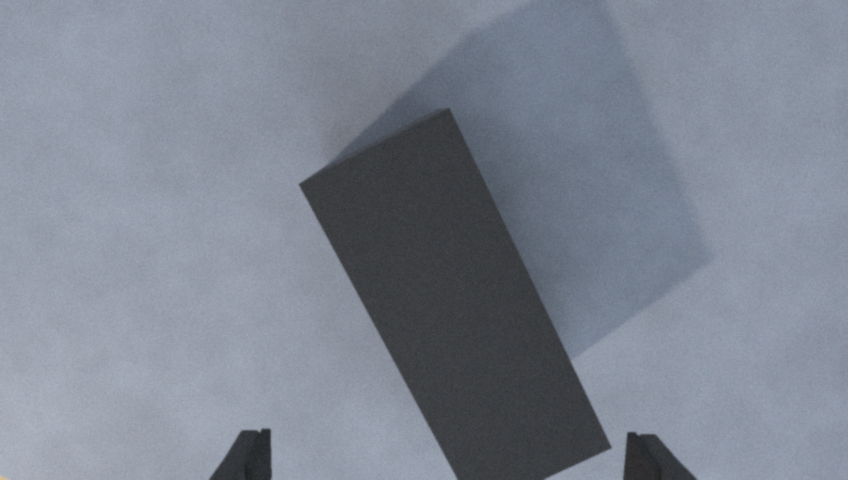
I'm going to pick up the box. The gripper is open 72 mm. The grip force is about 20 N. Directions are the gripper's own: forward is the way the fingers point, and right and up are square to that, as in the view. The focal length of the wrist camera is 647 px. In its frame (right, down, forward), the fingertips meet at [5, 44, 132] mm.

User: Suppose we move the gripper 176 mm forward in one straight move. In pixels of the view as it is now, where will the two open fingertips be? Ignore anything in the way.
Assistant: [348, 258] and [501, 261]

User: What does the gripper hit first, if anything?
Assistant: The box

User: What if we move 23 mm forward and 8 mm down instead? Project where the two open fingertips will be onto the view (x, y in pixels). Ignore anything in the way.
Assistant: [292, 434] and [590, 437]

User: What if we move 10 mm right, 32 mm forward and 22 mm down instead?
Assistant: [336, 466] and [613, 469]

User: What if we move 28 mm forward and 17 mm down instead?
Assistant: [296, 458] and [581, 460]
